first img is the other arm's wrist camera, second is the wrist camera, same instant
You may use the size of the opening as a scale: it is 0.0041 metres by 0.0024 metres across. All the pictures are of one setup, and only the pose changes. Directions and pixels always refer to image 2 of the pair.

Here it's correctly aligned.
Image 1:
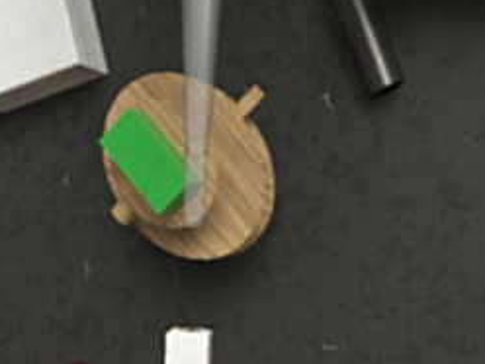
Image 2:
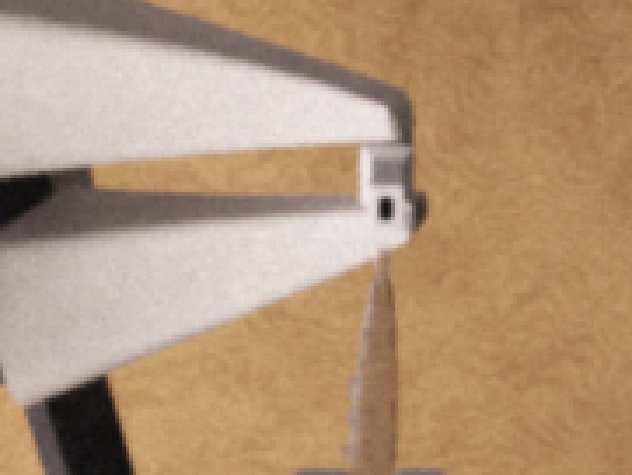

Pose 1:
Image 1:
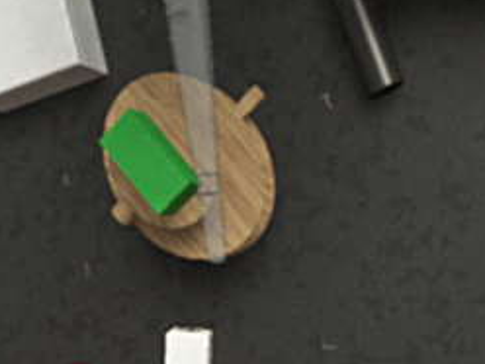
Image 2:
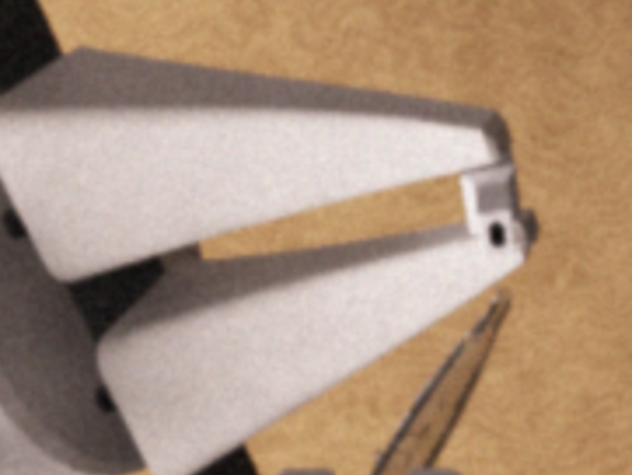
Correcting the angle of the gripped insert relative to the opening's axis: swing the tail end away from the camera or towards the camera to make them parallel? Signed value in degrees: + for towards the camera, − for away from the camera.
-7

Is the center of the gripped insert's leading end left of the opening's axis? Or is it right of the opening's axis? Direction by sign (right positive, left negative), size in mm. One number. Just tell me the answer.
0.2
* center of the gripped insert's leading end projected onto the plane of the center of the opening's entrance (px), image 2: (502, 261)
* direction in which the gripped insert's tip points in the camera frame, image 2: [0.26, -0.46, 0.85]
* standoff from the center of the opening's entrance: 12.2 mm

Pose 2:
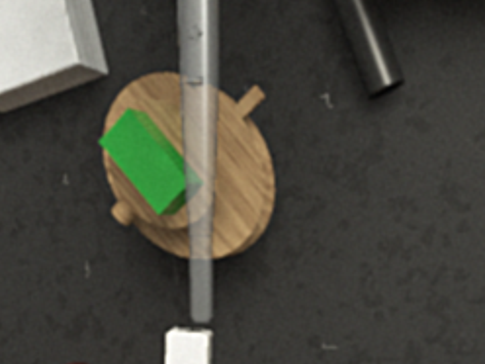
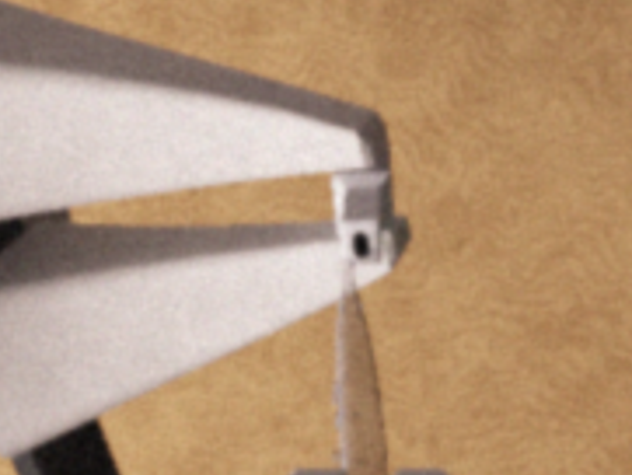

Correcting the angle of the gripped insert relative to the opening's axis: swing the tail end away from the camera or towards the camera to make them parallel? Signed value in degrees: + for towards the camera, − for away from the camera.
-4

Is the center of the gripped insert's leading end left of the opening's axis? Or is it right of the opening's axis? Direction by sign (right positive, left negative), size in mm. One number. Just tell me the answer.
-1.7
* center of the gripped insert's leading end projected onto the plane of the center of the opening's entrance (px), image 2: (347, 261)
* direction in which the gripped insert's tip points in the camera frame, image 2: [-0.08, -0.53, 0.85]
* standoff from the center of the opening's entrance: 2.1 mm

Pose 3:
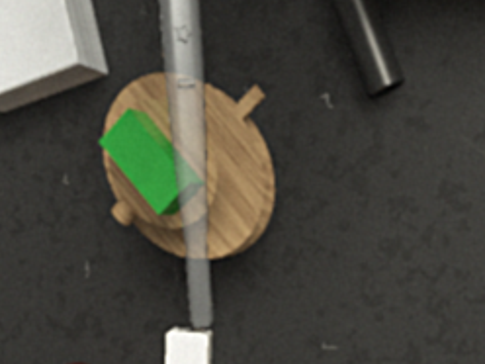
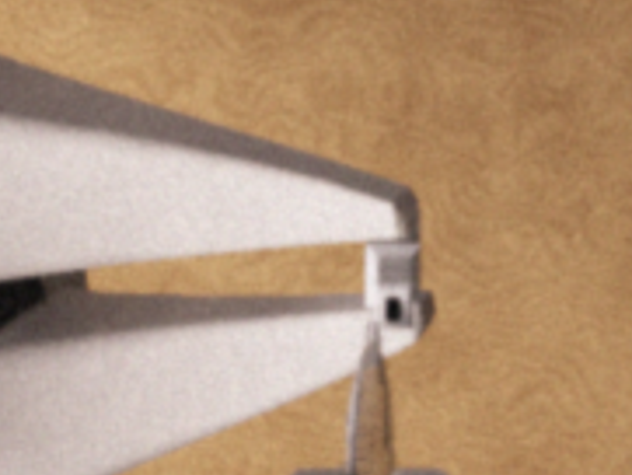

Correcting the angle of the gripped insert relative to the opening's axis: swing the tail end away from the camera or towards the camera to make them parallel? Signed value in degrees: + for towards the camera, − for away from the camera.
-7

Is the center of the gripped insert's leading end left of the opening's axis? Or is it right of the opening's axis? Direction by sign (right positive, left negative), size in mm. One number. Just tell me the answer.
-2.7
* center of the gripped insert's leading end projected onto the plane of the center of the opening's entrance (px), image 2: (373, 326)
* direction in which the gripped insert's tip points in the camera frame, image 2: [-0.03, -0.39, 0.92]
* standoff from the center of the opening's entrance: 1.4 mm

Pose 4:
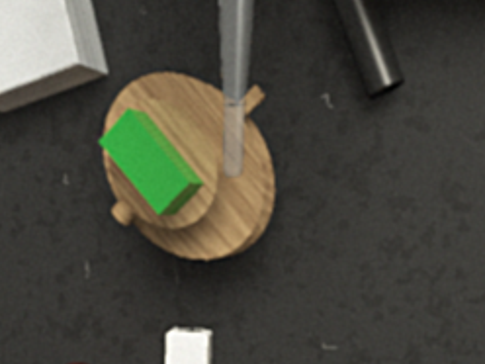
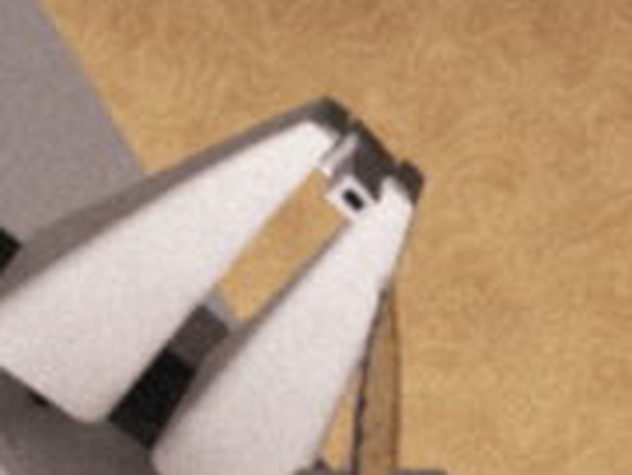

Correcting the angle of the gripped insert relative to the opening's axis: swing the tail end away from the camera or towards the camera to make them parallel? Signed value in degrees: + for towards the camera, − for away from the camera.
-2

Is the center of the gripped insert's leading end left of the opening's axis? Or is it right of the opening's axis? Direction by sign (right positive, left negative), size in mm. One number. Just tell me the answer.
6.0
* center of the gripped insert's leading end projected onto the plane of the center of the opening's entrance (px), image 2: (391, 216)
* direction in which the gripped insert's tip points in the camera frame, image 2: [0.01, -0.50, 0.87]
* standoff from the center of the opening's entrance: 25.8 mm
